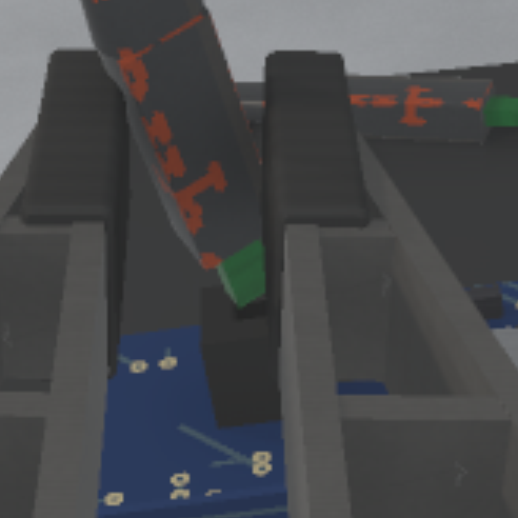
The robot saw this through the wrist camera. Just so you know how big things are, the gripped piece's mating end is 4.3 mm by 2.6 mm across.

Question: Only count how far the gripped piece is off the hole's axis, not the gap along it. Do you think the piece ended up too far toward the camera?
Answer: Yes
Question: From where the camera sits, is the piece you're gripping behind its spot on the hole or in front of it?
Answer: In front
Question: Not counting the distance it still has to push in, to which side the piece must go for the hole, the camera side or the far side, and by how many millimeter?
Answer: To the far side, 12.7 mm.
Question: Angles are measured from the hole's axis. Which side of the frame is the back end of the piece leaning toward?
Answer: Left
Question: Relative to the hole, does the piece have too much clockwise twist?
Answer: No.
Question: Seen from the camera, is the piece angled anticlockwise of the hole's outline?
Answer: Yes
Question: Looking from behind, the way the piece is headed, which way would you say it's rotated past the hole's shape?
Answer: Counterclockwise.
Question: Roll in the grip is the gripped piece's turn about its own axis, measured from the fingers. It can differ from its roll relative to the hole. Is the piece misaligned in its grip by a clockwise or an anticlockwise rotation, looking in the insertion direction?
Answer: Anticlockwise
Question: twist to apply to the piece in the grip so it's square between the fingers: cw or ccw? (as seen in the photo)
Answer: cw
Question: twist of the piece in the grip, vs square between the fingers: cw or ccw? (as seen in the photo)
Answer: ccw
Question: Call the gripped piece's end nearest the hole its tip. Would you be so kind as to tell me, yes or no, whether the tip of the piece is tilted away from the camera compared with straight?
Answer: Yes
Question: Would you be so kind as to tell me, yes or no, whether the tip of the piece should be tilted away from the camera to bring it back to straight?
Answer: No
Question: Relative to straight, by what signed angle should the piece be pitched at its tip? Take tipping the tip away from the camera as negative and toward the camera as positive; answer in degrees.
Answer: +19.2°
